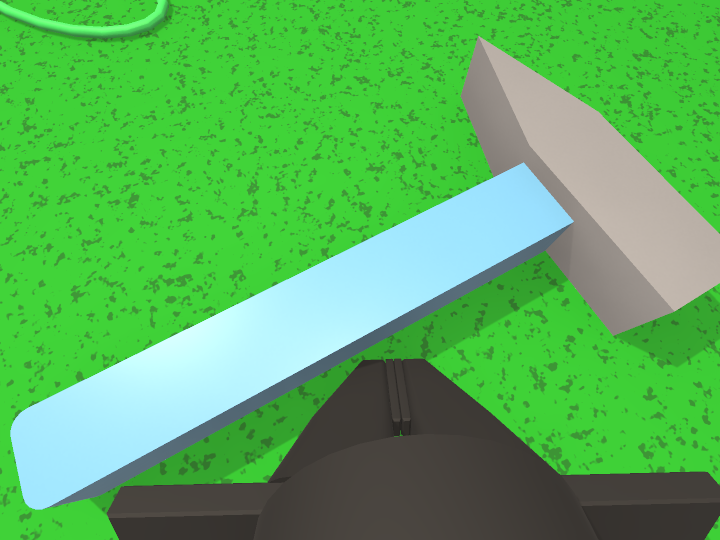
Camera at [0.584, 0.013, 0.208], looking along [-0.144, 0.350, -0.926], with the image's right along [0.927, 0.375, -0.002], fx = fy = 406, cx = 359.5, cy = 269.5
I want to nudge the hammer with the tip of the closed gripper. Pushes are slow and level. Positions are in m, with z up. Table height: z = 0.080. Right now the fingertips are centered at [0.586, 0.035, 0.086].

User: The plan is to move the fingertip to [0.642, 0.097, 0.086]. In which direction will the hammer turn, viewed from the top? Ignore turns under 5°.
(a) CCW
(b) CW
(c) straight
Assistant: a

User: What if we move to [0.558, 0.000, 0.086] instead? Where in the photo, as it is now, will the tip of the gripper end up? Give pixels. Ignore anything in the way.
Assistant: [252, 446]

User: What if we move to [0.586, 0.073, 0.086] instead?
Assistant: [433, 257]

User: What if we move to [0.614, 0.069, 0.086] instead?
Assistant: [513, 298]
